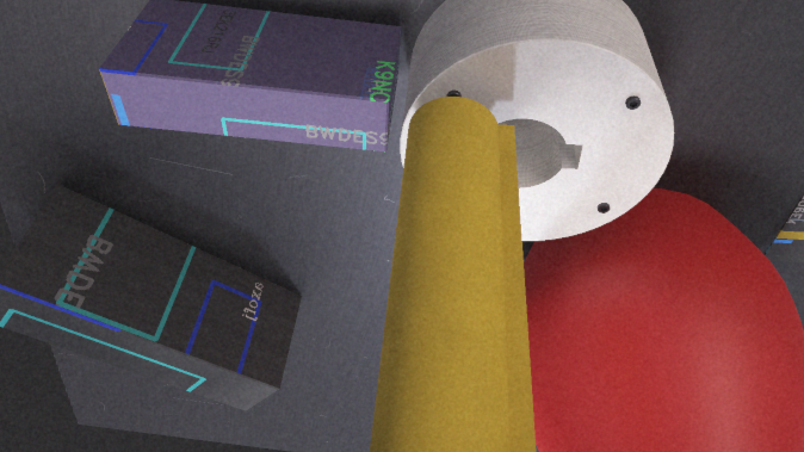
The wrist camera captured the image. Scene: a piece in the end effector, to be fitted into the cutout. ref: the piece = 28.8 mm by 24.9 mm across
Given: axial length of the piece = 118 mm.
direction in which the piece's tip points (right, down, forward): [0.02, -0.70, 0.71]
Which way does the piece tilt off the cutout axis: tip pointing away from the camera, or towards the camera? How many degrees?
0°
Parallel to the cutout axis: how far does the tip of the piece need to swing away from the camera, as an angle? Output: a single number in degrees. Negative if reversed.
0
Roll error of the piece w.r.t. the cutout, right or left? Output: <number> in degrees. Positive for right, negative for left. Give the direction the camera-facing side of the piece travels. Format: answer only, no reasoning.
0
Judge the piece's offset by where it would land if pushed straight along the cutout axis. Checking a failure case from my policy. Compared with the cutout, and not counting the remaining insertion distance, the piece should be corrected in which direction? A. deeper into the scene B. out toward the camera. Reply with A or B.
A
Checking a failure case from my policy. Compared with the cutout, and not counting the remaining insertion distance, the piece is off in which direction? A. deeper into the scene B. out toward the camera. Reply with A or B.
B
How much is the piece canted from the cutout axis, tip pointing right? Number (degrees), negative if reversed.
0
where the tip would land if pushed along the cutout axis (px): (454, 115)
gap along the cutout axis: 7 mm
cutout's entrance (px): (519, 155)
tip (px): (453, 132)
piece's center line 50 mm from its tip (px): (447, 283)
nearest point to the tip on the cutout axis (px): (520, 172)
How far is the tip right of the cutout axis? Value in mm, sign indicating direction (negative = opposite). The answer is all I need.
-19
